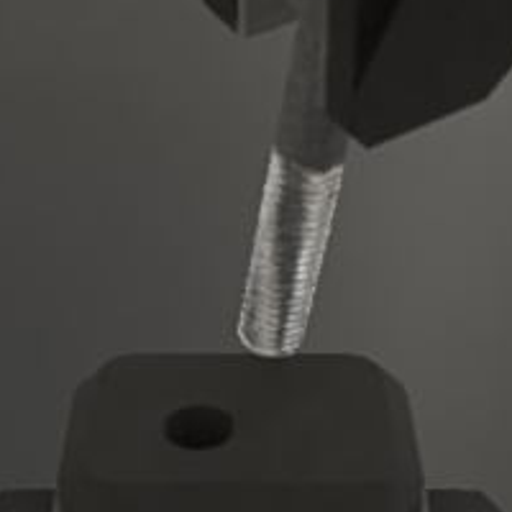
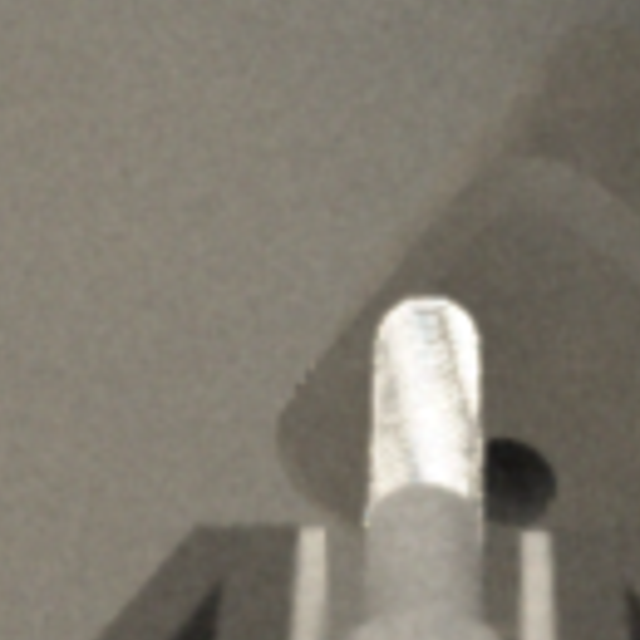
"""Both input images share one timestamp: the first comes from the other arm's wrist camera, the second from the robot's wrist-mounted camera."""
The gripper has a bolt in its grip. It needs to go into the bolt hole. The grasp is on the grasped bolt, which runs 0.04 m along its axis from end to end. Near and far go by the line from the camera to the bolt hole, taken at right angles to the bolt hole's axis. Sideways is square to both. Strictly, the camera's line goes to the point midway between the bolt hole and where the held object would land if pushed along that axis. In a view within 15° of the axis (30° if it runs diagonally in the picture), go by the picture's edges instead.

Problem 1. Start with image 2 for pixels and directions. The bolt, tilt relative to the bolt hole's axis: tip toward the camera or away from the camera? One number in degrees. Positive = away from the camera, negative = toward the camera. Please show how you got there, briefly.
Tip at (427, 341)
30 mm back along its center line: (423, 630)
If it were straight, that would be at (276, 622)
The difference has a component of 46.5 px toward the camera
At about 17.11 px/mm, that's 46.5 / 17.11 = 2.7 mm
Its rear end leans asin(2.7 / 30) = 5° that way, so its tip points away from the camera
Answer: 5
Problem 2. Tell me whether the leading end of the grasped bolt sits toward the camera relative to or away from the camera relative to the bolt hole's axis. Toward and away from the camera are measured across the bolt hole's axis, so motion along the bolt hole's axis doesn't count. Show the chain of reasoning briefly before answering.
Image 2: tip at (427, 341), bolt hole at (507, 482)
Image 1: tip at (270, 335), bolt hole at (199, 427)
Let g be the gap along the axis, d the offset away from image 2's camera, and s the offset to the right in image 2
s ≈ -8.0 mm
In image 2 it looks -5.7 mm out along the axis: 0.54 g + 0.84 d + 0.04 s = -5.7
In image 1 it looks 8.0 mm out along the axis: 0.8 g - 0.12 d - 0.59 s = 8.0
Solving: g = 2.9 mm, d = -8.2 mm
Answer: Toward
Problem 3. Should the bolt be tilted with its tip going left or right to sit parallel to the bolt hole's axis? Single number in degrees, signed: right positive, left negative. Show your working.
Tip at (427, 341)
30 mm back along its center line: (423, 630)
If it were straight, that would be at (276, 622)
The difference has a component of 135.9 px right
At about 20.92 px/mm, that's 135.9 / 20.92 = 6.5 mm
Its rear end leans asin(6.5 / 30) = 13° that way, so its tip points left
Answer: 13
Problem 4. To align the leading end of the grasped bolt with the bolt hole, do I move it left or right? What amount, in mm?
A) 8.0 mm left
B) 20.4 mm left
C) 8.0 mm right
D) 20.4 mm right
C
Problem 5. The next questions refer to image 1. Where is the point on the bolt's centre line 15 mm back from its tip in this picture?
(297, 207)
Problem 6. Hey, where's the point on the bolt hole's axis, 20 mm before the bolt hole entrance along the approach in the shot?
(195, 218)
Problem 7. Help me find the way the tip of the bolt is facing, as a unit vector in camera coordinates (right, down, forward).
[-0.14, 0.78, 0.61]
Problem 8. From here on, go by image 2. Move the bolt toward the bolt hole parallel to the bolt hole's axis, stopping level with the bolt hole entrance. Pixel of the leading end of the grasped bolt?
(438, 319)
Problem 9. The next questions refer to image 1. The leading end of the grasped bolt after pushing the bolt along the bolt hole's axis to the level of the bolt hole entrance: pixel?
(269, 362)
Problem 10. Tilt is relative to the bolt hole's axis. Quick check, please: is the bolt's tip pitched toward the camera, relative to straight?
No
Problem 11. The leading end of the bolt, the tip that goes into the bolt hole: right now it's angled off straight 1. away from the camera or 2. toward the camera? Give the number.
1
